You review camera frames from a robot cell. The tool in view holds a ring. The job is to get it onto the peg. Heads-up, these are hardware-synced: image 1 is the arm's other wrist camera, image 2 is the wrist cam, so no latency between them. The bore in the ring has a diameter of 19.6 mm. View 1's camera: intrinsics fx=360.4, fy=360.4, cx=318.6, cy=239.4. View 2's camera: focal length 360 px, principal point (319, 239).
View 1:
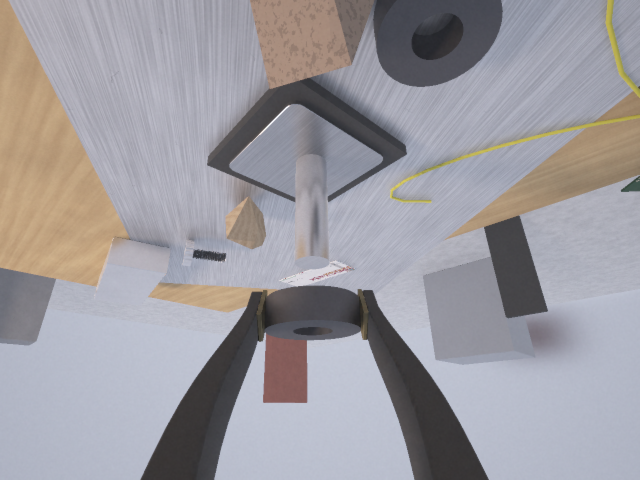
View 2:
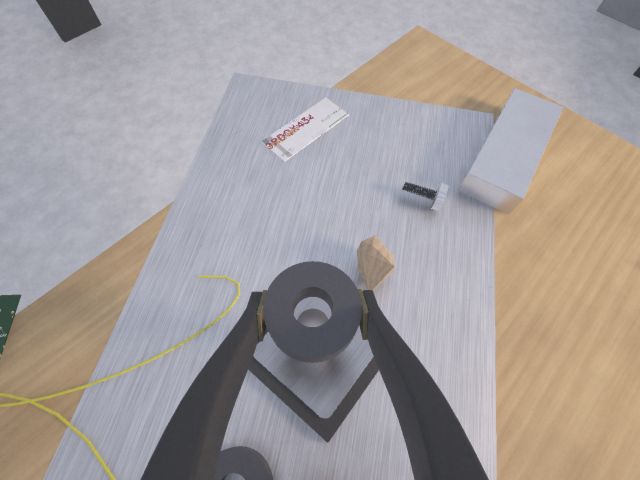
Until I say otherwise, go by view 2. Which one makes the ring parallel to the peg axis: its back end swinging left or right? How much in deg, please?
0 deg
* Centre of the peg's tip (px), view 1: (312, 263)
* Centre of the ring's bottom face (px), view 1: (312, 300)
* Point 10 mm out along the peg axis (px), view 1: (312, 281)
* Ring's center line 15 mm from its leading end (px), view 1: (312, 329)
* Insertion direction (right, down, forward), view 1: [-0.02, -0.90, 0.43]
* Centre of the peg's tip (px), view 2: (312, 324)
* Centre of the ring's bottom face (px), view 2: (312, 315)
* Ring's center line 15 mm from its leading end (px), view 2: (312, 306)
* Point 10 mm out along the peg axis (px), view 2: (312, 320)
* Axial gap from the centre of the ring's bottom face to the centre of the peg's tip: 20.1 mm
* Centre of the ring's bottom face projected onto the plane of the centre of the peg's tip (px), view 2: (312, 324)
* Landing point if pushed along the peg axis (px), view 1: (312, 263)

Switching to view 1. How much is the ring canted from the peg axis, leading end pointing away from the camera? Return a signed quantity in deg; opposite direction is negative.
0
